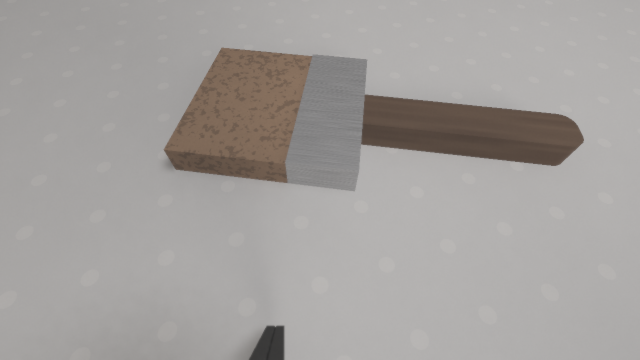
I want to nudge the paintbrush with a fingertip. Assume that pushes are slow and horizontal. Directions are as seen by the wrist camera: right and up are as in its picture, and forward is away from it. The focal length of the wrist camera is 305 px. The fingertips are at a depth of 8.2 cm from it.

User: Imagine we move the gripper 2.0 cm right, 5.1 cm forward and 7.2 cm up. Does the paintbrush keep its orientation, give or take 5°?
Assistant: Yes

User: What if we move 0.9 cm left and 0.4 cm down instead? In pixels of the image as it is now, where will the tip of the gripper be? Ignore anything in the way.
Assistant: [243, 351]
